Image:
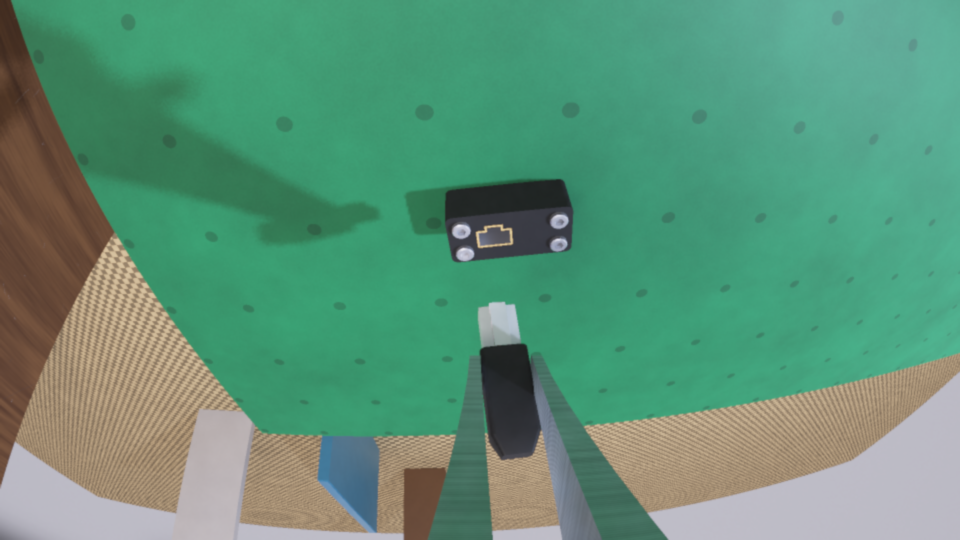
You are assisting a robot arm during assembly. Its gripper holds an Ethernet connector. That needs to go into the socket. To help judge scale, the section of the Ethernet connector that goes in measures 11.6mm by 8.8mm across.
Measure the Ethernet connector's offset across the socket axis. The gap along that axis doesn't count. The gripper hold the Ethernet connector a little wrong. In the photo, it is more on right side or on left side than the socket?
Left side

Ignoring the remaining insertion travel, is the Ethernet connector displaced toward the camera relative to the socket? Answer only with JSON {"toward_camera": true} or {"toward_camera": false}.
{"toward_camera": true}

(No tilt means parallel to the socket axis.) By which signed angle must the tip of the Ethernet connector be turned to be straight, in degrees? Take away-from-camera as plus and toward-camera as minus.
+10.8°

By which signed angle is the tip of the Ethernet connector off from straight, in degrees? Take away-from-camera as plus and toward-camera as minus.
-10.8°

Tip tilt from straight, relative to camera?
10.8° toward the camera.

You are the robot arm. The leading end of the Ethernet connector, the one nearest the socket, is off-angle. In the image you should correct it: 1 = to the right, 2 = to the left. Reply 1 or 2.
1

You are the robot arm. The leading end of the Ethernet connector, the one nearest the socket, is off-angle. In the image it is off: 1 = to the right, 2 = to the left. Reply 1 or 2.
2

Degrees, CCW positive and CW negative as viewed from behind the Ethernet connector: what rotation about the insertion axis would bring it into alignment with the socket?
6.9°
